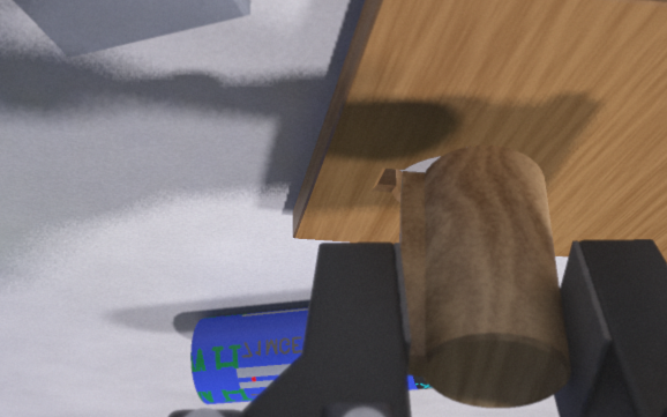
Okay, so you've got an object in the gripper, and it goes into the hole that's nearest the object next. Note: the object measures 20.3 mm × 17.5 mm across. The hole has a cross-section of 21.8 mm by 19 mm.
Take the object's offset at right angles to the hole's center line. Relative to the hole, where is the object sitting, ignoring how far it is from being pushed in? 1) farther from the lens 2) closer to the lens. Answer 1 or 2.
2
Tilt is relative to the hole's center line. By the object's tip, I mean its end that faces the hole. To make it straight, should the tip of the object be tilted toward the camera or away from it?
The tip should be tilted 13° toward the camera.
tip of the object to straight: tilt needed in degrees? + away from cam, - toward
-13°
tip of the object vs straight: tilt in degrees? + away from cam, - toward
+13°
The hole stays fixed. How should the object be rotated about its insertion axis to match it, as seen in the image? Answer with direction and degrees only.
clockwise 11 degrees
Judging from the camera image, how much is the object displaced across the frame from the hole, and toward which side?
4 mm toward the right
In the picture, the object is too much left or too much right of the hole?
Too much right
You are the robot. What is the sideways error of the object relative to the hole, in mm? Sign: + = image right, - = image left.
+4 mm
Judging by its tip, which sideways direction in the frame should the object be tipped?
Left
